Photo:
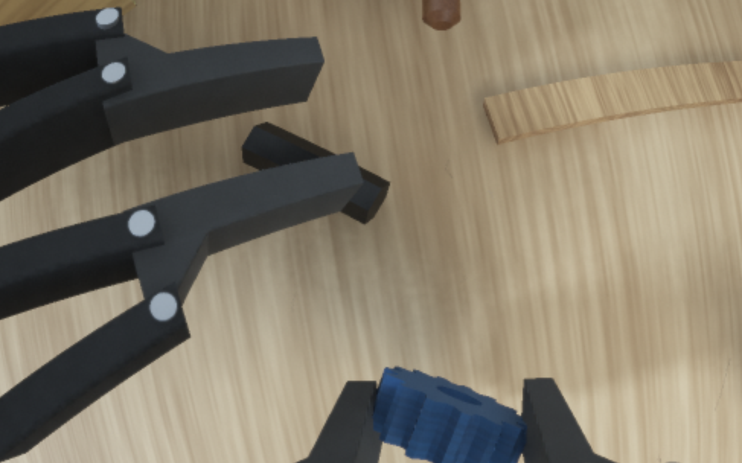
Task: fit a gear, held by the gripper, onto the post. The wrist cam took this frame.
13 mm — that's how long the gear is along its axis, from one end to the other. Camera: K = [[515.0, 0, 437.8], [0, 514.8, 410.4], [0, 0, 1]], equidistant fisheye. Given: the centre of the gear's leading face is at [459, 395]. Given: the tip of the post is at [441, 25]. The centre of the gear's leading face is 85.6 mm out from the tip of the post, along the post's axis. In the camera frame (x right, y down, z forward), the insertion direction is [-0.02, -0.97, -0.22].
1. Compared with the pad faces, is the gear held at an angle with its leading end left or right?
Right

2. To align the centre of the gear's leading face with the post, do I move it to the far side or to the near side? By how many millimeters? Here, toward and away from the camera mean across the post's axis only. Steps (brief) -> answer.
Leading end at [459, 395], post at [441, 25]
Gap along the axis ≈ 85.6 mm
Pushed straight on, it lands at [451, 36]
Its miss has a component of 10.5 px to the far side
Scale that way ≈ 1.96 px/mm
Offset = 10.5 / 1.96 = 5.4 mm
Answer: Near side, 5.4 mm
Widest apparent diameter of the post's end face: 21 px
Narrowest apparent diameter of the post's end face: 9 px
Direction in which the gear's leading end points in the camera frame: [0.35, -0.91, -0.20]
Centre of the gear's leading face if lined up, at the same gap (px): [449, 400]
